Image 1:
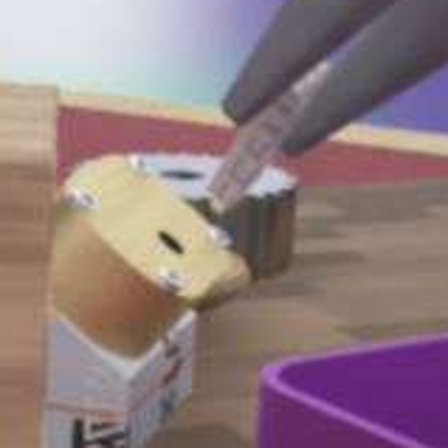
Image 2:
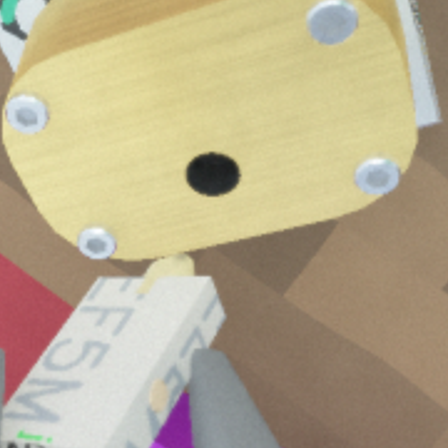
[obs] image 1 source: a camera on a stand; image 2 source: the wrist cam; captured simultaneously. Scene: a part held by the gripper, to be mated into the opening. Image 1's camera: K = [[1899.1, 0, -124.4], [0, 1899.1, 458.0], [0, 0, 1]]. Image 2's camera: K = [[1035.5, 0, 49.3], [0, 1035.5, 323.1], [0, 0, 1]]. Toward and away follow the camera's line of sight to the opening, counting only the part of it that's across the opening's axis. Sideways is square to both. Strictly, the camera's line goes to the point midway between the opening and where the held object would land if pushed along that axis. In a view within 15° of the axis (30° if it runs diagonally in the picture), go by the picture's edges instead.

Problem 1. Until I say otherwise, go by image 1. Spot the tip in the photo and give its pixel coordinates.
(217, 208)
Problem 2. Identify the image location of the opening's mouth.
(171, 242)
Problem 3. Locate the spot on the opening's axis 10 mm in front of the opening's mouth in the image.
(206, 203)
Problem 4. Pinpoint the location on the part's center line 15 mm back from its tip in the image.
(256, 146)
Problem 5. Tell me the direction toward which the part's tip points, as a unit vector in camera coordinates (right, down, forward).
[-0.32, 0.63, 0.71]
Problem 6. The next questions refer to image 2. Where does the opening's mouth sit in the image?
(212, 174)
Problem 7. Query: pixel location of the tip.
(183, 262)
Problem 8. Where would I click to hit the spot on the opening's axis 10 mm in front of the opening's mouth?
(207, 229)
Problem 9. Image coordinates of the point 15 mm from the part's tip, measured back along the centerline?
(127, 348)
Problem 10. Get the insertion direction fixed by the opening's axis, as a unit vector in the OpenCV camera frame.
[0.16, -0.71, 0.68]
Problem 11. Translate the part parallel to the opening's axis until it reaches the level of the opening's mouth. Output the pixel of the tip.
(190, 196)
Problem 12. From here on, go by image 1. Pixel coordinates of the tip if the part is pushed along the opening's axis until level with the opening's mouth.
(175, 255)
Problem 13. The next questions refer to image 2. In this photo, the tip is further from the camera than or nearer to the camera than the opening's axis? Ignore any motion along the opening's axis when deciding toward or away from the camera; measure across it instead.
Further
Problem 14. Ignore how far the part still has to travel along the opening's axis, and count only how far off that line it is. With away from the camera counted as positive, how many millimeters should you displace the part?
-3.6 mm
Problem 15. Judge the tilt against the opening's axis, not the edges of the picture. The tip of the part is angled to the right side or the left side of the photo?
It is angled to the right side.
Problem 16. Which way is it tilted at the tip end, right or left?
right
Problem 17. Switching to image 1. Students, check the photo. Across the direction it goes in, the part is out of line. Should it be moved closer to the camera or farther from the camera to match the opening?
Farther
